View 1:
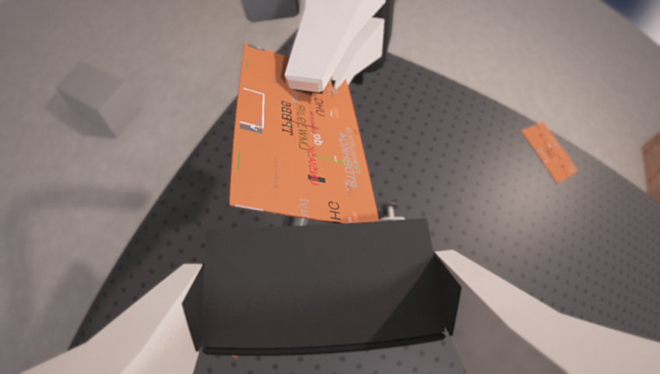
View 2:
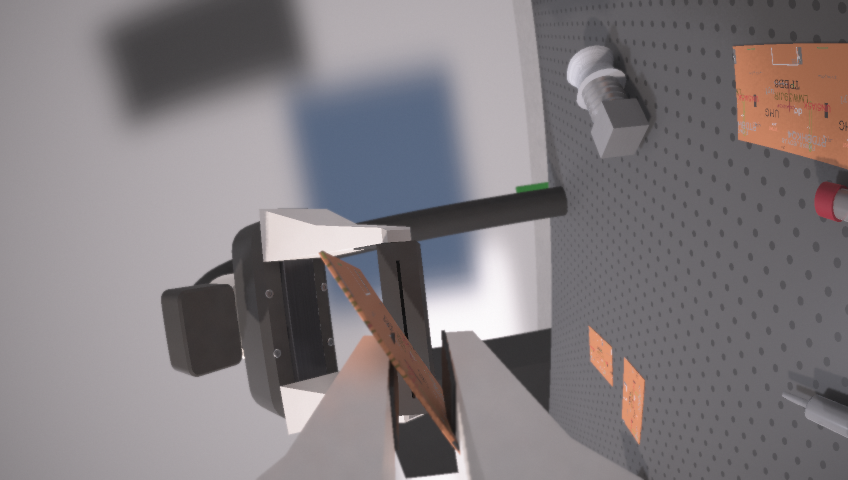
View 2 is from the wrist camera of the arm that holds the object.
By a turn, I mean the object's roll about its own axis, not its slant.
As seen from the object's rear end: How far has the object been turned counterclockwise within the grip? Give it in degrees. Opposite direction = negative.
+31

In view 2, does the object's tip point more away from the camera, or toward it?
Away

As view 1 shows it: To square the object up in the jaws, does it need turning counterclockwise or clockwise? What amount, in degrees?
31° counterclockwise

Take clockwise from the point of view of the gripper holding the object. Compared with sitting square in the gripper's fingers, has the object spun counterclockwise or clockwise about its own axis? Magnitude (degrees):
31° counterclockwise

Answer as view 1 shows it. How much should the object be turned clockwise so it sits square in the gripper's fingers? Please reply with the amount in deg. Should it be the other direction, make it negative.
-31
